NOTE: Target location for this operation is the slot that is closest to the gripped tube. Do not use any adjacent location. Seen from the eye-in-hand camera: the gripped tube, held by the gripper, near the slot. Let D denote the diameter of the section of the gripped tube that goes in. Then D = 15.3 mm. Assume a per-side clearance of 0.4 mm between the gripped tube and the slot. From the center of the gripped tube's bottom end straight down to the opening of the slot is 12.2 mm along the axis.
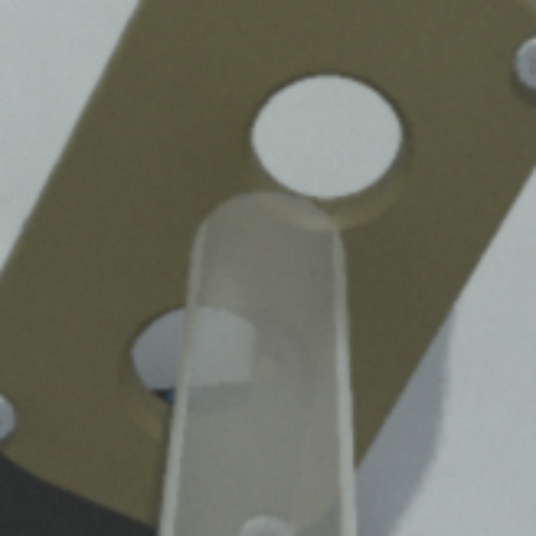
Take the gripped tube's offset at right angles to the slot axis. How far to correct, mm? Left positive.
-6 mm
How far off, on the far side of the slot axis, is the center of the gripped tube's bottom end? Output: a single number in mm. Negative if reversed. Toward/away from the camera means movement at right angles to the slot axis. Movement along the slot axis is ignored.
6
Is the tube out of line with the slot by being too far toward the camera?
No
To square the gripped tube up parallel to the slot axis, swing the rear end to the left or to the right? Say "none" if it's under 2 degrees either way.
none
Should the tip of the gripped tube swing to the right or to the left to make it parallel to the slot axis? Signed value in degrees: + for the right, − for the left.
0
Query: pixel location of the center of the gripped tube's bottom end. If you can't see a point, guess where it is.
(268, 255)
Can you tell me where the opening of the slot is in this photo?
(327, 151)
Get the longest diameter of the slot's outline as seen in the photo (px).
153 px
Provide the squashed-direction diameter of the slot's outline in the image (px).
140 px
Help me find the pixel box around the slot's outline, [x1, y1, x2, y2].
[251, 81, 403, 221]
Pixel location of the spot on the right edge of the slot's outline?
(403, 152)
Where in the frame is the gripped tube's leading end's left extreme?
(199, 255)
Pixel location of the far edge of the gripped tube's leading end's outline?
(268, 317)
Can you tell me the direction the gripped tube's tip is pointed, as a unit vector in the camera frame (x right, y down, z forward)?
[0.00, -0.31, 0.95]
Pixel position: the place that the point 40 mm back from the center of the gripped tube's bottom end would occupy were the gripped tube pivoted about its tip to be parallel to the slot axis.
(260, 478)
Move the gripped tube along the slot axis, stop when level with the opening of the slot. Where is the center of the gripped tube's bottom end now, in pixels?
(270, 203)
